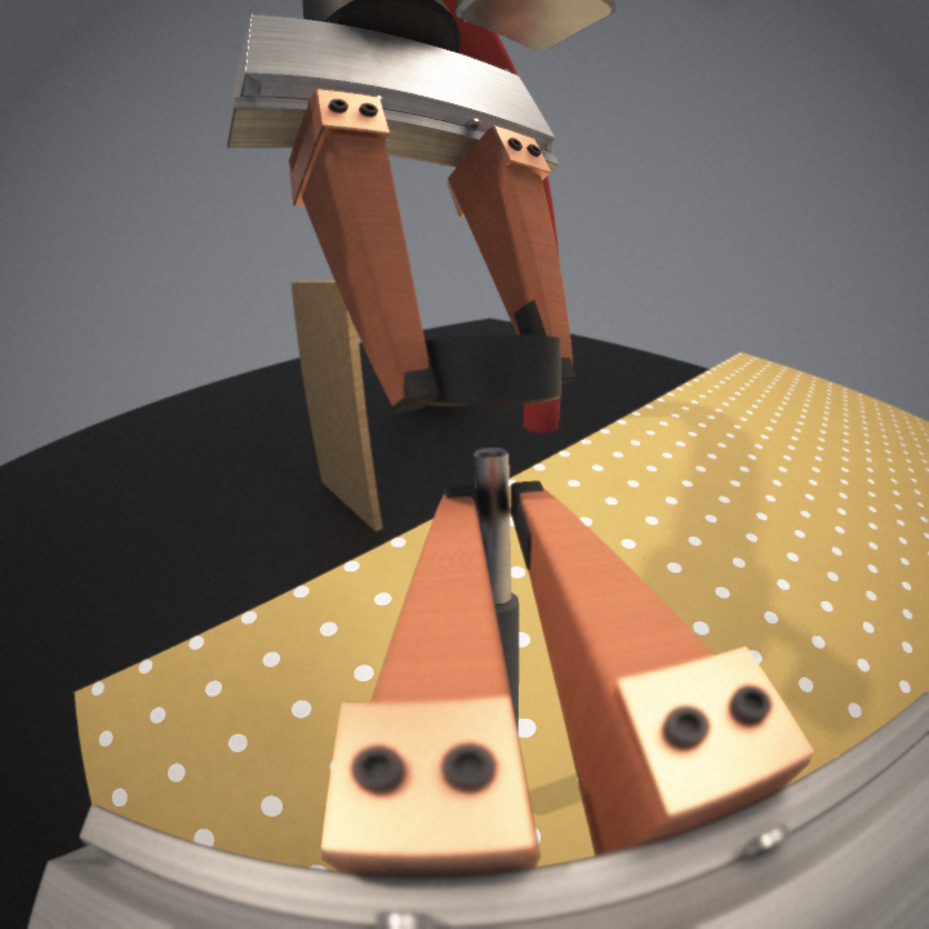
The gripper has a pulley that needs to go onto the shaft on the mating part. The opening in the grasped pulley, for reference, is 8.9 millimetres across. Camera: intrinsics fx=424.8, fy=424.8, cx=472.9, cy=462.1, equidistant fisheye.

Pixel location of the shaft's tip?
[490, 450]
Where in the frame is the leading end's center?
[489, 398]
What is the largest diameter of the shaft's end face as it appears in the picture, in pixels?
27
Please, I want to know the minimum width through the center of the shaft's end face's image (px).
5
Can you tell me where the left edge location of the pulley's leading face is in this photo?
[417, 400]
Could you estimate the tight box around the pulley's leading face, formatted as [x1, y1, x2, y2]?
[416, 391, 560, 406]
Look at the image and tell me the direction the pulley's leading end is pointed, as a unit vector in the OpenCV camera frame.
[0.04, 0.97, 0.24]
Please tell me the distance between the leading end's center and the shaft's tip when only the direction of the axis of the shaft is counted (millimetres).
12.7
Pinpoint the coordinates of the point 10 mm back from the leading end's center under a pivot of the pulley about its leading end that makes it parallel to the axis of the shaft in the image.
[487, 357]
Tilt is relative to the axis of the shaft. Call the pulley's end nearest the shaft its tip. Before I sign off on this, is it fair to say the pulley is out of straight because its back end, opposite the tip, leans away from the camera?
No
